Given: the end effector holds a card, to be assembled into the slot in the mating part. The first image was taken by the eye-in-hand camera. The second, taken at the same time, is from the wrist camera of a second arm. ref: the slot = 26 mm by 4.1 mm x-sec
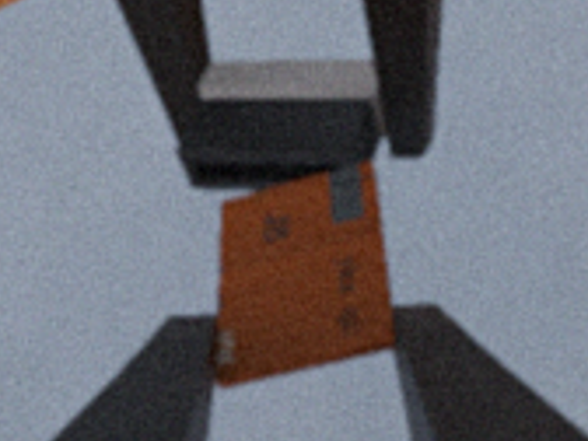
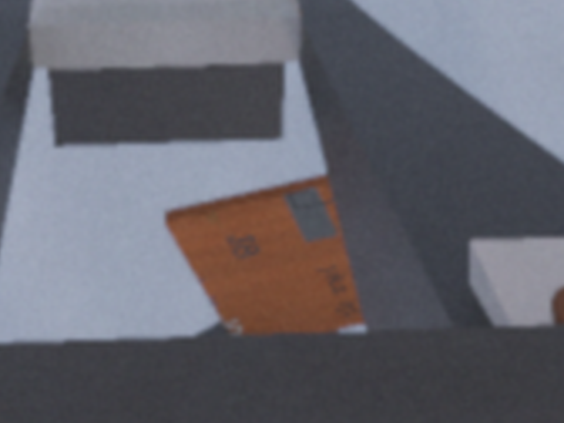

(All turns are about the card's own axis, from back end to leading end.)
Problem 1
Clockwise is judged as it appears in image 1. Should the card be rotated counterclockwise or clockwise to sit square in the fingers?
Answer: Clockwise

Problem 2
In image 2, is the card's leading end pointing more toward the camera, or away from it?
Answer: Toward
